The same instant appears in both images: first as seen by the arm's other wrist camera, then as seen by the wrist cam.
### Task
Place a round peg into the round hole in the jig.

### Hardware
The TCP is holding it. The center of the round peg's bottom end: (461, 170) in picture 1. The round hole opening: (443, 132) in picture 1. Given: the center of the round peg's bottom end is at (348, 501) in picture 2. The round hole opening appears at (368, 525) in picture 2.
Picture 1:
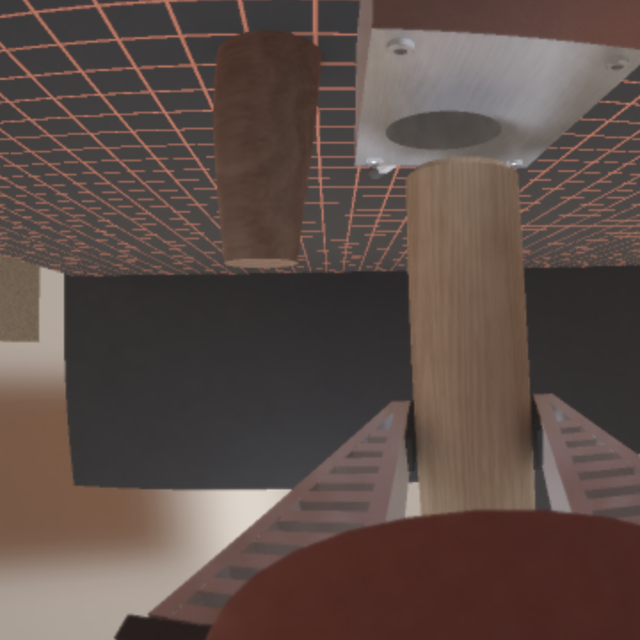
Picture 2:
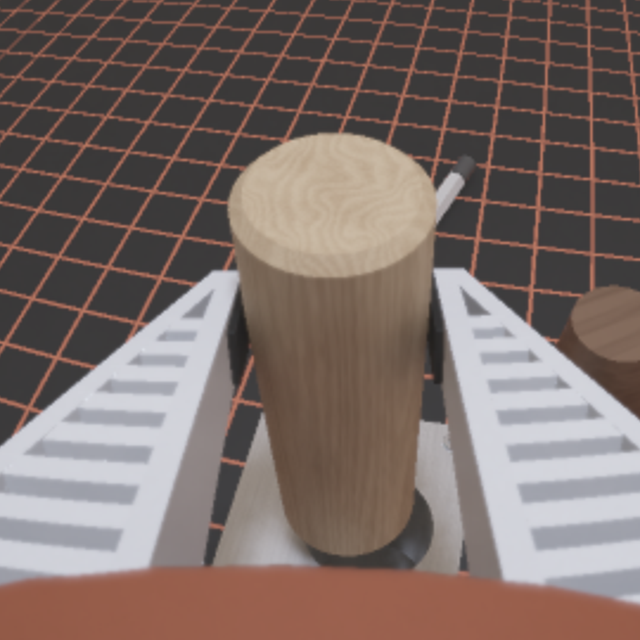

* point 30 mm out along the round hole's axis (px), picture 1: (448, 248)
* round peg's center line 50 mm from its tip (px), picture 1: (470, 372)
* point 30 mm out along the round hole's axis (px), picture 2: (366, 461)
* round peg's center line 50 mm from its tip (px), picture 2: (340, 369)
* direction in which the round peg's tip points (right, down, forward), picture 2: [-0.03, 0.79, 0.62]
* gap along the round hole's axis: 10 mm
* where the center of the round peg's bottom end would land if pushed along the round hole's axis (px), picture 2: (349, 520)
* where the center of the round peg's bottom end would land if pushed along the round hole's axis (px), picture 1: (460, 132)
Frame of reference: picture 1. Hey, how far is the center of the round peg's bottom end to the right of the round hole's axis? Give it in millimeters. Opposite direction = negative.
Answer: 4
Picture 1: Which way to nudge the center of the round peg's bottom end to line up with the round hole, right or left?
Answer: left
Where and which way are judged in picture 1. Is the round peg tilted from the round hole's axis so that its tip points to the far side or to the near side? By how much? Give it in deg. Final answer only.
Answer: 0°
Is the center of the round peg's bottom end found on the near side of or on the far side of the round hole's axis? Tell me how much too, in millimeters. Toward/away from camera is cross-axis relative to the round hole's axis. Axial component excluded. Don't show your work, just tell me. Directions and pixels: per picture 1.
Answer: far side, 1 mm
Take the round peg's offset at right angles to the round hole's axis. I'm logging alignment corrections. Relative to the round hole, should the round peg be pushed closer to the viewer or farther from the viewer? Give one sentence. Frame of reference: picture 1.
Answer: It should be pushed closer to the viewer.
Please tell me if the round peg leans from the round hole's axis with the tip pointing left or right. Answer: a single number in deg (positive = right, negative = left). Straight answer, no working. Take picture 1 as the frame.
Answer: 0
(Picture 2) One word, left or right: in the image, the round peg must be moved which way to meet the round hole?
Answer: right
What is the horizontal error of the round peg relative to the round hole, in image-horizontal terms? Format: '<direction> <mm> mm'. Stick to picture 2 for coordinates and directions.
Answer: left 4 mm
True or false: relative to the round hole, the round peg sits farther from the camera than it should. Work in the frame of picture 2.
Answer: True
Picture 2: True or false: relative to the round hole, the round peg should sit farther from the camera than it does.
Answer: False
